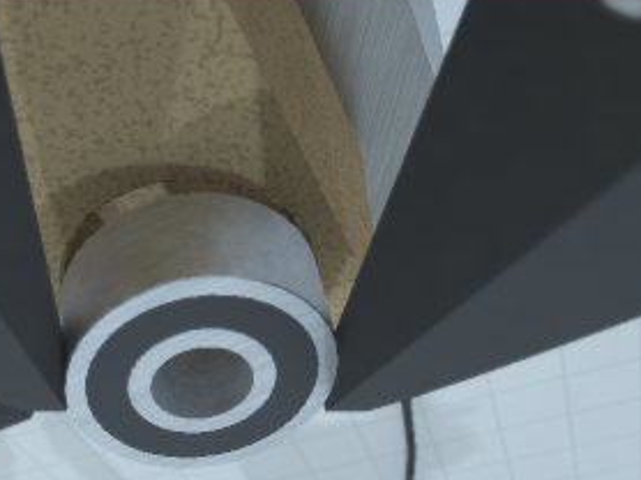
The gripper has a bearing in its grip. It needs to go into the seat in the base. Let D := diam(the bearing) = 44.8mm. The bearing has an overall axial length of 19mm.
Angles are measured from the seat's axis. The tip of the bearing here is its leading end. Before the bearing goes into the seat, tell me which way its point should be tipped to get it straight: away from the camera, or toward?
Toward
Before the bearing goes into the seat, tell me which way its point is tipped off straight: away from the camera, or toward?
Away
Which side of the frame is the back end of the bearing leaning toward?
Right
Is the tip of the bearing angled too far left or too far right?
Too far left
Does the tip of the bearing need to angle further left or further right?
Further right
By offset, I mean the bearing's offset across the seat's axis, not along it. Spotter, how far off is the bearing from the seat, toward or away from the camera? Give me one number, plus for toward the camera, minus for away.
+4.9 mm
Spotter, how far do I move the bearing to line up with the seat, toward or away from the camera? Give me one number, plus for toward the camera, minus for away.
-4.9 mm
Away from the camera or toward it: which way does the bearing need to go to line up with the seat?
away
